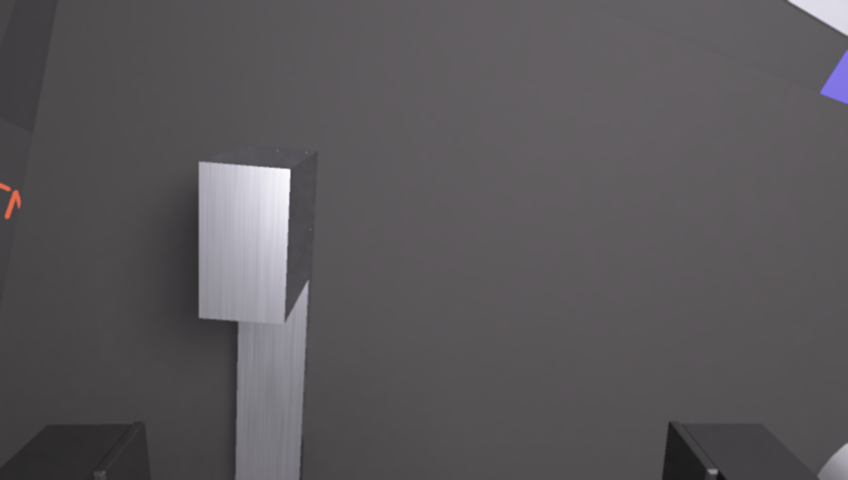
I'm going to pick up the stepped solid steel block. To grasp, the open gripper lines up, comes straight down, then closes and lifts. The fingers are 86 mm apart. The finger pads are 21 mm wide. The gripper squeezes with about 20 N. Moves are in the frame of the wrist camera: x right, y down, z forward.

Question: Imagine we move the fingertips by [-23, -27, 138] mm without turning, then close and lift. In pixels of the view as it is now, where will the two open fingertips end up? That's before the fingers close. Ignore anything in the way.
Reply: [250, 270] and [468, 271]

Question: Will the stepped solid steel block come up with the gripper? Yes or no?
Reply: No
